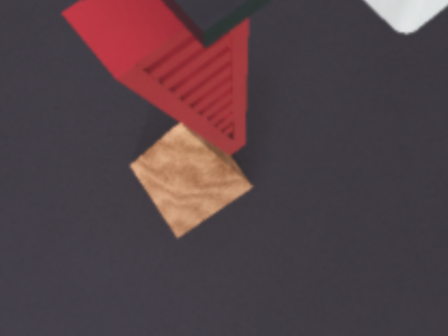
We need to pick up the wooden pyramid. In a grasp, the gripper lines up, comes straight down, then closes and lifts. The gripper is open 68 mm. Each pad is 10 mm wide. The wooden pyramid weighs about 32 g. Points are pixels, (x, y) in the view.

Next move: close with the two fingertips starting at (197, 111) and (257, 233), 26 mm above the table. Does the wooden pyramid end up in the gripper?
Yes.
